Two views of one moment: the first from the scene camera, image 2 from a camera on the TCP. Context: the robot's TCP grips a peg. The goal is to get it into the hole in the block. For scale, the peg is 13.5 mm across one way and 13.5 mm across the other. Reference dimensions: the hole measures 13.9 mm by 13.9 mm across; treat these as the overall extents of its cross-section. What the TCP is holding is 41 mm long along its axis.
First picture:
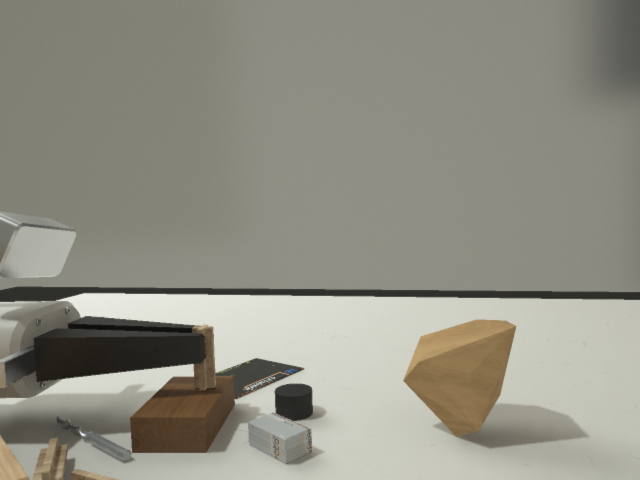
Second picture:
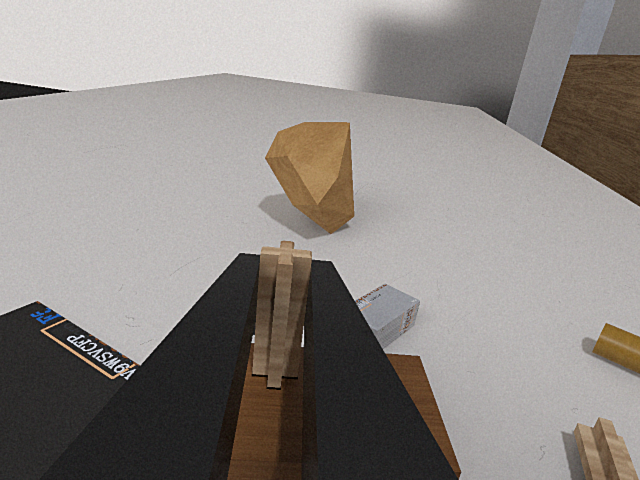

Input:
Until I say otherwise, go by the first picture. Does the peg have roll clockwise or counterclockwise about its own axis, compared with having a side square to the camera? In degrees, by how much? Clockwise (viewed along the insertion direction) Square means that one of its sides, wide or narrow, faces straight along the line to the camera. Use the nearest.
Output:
17° clockwise
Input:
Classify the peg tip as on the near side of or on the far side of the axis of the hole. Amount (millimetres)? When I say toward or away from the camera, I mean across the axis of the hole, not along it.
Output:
0.0 mm
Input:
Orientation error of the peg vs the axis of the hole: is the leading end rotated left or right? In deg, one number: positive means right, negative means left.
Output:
0
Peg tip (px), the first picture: (205, 387)
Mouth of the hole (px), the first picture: (205, 387)
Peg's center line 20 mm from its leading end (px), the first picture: (204, 358)
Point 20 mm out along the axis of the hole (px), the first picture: (204, 358)
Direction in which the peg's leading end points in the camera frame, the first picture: [0.03, 1.00, 0.07]
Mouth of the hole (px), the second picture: (275, 373)
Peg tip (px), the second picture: (275, 372)
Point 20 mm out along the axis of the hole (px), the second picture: (280, 317)
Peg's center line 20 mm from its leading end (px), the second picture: (280, 317)
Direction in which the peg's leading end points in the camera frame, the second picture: [-0.12, 0.91, 0.40]
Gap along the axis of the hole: 0.2 mm
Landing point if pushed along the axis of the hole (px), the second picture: (275, 373)
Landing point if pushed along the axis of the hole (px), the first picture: (205, 387)
